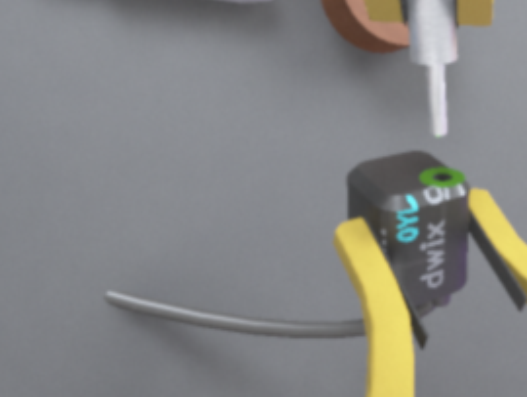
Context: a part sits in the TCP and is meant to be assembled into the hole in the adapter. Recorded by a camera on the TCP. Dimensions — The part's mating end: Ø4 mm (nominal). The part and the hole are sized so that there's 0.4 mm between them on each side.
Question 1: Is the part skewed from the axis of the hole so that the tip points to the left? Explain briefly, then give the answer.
Tip at x=438, y=134
20 mm back along its center line: x=433, y=49
If it were straight, that would be at x=440, y=49
The difference has a component of 6.5 px to the left
At about 4.58 px/mm, that's 6.5 / 4.58 = 1.4 mm
Its tail end leans asin(1.4 / 20) = 4° that way, so its tip points to the right
=> No
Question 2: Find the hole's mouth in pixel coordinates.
x=442, y=177
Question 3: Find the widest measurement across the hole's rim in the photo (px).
20 px
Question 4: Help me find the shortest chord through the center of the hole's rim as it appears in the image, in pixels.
9 px
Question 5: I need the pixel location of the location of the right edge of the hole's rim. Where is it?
x=452, y=177
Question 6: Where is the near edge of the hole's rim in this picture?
x=442, y=181
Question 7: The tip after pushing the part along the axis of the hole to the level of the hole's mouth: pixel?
x=437, y=179
